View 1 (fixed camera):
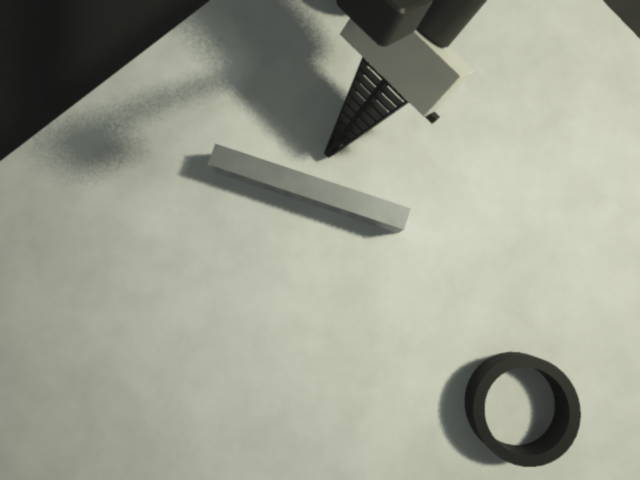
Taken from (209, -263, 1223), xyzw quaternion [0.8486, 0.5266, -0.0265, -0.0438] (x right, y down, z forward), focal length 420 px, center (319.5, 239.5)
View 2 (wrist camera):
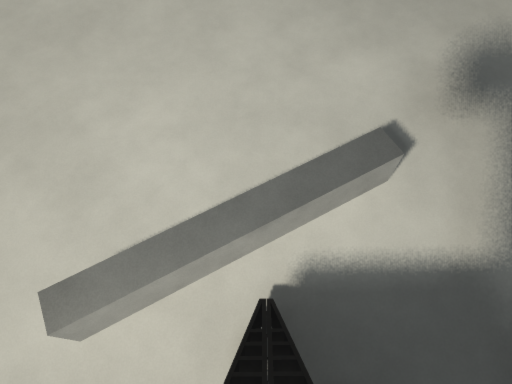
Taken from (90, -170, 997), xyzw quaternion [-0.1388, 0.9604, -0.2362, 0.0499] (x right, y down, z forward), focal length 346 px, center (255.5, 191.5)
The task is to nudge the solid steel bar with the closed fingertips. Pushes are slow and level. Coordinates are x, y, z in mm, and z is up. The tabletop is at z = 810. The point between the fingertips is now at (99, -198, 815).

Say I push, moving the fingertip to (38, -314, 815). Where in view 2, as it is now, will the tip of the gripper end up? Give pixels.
(410, 152)

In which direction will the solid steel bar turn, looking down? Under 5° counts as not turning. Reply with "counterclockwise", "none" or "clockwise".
none
